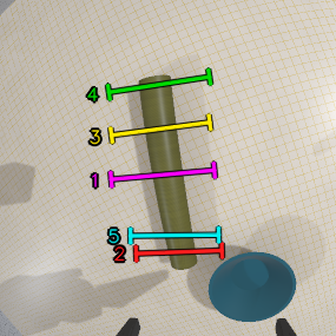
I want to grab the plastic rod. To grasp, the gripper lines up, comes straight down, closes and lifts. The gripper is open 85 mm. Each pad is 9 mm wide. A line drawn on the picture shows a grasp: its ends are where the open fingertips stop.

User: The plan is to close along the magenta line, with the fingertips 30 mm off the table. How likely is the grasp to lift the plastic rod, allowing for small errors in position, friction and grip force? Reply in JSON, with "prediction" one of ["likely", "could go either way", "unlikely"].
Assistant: {"prediction": "unlikely"}
